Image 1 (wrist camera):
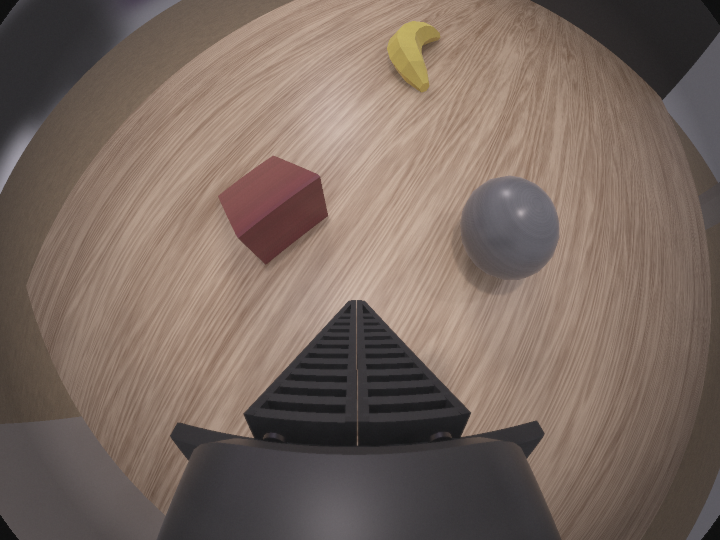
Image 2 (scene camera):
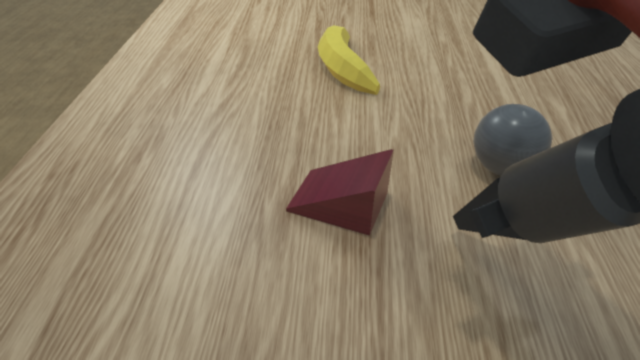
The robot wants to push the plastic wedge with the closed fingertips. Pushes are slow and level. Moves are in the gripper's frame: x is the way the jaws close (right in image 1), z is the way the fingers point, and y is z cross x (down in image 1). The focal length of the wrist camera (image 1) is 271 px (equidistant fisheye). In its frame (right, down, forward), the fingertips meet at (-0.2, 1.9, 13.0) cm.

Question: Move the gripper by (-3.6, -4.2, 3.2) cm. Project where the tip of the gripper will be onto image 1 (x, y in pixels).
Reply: (290, 212)

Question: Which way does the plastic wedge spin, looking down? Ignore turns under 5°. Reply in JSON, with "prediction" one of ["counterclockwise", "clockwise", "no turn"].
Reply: {"prediction": "counterclockwise"}
